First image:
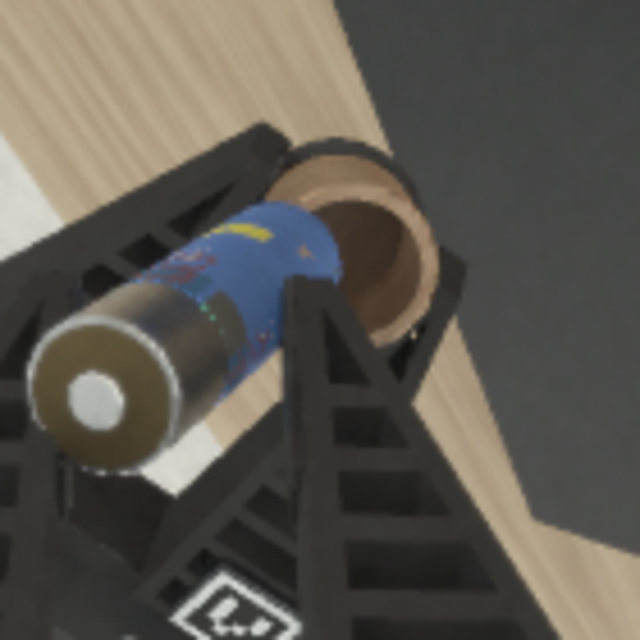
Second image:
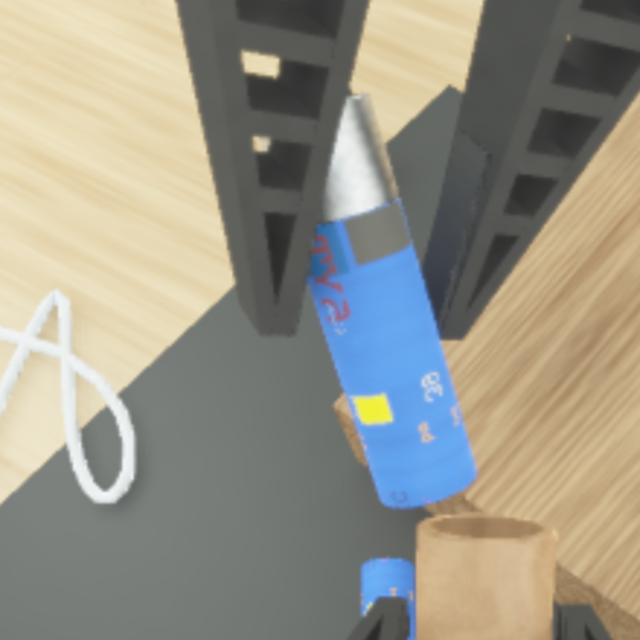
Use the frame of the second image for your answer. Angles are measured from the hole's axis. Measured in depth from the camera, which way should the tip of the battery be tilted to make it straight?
Toward the camera
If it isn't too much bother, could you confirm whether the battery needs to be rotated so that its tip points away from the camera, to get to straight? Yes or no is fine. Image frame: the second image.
No
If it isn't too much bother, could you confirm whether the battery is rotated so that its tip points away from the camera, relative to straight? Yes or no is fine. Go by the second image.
Yes
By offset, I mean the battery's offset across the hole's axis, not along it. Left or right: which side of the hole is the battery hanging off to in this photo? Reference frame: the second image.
left
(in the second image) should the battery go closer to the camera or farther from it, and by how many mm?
farther from the camera, 2.9 mm
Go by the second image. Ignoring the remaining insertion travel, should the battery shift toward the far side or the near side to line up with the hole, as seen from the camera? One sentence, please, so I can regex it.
It should shift toward the far side.
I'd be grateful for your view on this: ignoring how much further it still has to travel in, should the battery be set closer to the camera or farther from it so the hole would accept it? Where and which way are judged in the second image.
farther
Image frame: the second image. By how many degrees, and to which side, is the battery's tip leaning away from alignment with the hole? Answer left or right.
17 degrees, right
